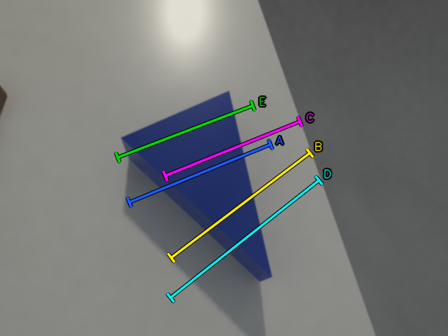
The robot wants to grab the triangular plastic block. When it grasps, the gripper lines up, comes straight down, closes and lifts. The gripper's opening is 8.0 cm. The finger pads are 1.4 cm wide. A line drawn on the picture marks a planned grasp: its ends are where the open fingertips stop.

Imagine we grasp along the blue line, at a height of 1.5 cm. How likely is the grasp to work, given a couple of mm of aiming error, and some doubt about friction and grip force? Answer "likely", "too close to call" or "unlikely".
likely
